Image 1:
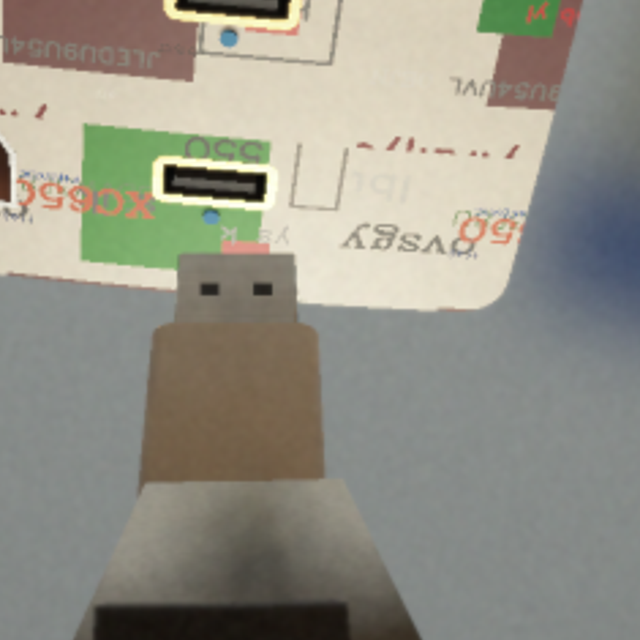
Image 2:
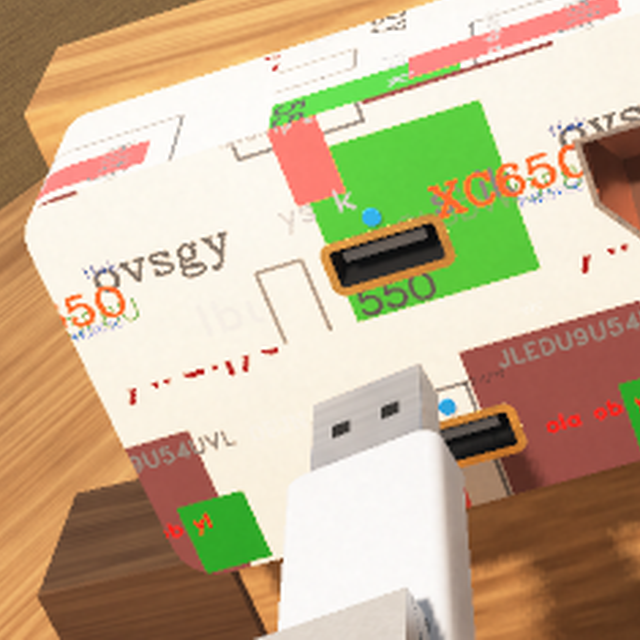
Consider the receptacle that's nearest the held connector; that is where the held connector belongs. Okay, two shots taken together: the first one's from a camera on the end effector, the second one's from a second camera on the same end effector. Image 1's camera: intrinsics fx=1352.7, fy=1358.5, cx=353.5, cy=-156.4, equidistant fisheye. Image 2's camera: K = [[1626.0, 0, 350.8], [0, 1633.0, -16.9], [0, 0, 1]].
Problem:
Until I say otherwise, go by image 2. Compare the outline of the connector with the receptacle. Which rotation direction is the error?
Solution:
Counterclockwise
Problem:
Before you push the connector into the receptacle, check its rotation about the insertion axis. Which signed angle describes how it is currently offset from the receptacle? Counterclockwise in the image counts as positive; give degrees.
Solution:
+6°
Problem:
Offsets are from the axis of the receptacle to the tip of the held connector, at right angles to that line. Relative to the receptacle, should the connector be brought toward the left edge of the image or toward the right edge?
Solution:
It should be brought toward the right edge.
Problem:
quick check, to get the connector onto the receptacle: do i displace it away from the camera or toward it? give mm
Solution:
toward the camera, 5.4 mm
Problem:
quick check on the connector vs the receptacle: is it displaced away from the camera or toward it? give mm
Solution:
away from the camera, 5.4 mm
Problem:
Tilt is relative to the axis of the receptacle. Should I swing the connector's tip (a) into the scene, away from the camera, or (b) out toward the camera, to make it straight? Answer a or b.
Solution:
a
